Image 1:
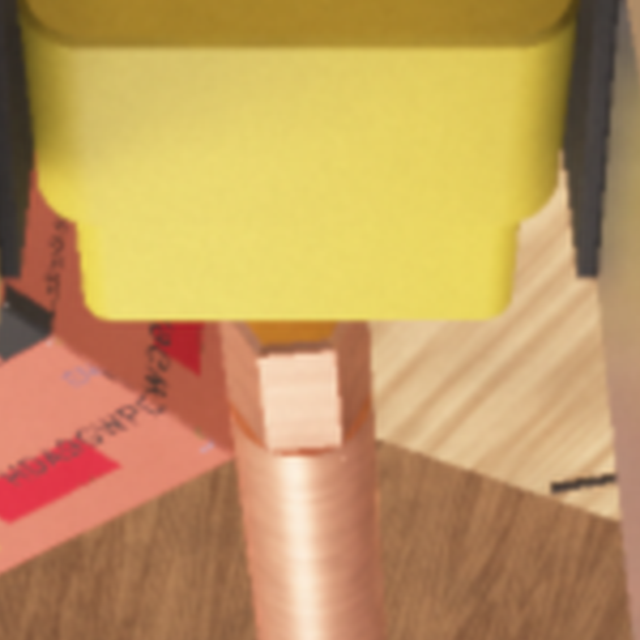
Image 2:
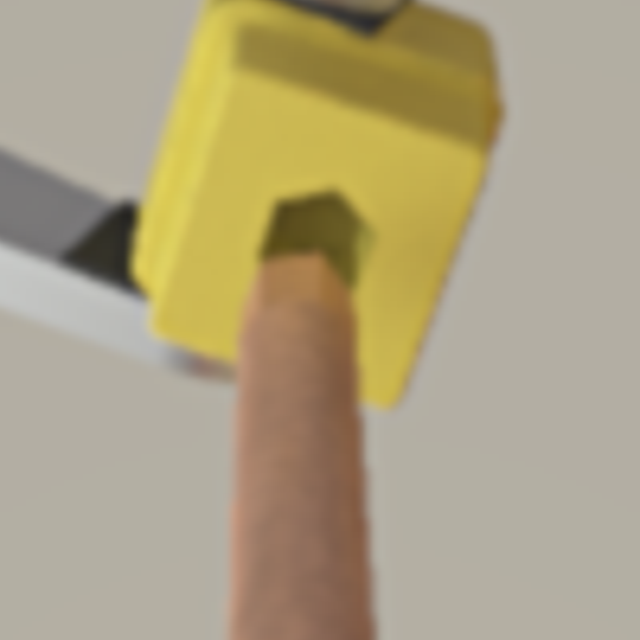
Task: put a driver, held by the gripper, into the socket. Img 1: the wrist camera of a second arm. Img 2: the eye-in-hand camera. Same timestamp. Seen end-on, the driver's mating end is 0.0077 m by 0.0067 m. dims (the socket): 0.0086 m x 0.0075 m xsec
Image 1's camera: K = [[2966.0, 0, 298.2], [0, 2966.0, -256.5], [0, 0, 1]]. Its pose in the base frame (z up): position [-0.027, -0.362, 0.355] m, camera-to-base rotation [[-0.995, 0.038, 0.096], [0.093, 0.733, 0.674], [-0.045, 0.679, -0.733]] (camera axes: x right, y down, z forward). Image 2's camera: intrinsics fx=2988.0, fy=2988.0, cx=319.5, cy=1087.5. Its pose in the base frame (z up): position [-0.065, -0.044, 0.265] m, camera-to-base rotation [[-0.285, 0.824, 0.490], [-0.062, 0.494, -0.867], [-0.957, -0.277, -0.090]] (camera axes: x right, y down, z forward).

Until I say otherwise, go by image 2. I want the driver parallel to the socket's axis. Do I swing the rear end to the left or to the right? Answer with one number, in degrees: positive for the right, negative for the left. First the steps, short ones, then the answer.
Tip at (297,305)
30 mm back along its center line: (300,483)
If it were straight, that would be at (294,505)
The difference has a component of 5.8 px to the right
At about 17.37 px/mm, that's 5.8 / 17.37 = 0.3 mm
Its rear end leans asin(0.3 / 30) = 1° that way, so its tip points to the left
=> -1

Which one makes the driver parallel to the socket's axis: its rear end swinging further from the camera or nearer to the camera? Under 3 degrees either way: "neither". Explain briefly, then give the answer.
Tip at (297,305)
30 mm back along its center line: (300,483)
If it were straight, that would be at (294,505)
The difference has a component of 21.3 px nearer to the camera
At about 16.02 px/mm, that's 21.3 / 16.02 = 1.3 mm
Its rear end leans asin(1.3 / 30) = 2° that way, so its tip points further from the camera
=> neither

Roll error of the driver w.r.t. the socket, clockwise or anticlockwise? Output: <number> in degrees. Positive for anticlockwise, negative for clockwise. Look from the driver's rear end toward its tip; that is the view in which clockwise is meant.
-4

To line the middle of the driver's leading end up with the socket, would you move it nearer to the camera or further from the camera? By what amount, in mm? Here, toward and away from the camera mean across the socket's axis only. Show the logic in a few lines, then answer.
Image 2: tip at (297,305), socket at (316,246)
Image 1: tip at (291,292), socket at (298,154)
Let g be the gap along the axis, d the offset away from image 2's camera, and s the offset to the right in image 2
s ≈ -1.3 mm
In image 2 it looks 3.7 mm out along the axis: 0.35 g + 0.93 d + 0.01 s = 3.7
In image 1 it looks 7.0 mm out along the axis: 0.56 g - 0.26 d - 0.79 s = 7.0
Solving: g = 10.7 mm, d = 0.0 mm
=> 0.0 mm
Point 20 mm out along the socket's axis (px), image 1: (298,364)
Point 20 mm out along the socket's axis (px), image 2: (316,362)
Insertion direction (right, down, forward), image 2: [0.00, -0.59, 0.80]
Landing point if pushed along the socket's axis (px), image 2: (298,245)
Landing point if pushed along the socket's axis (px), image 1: (291,175)
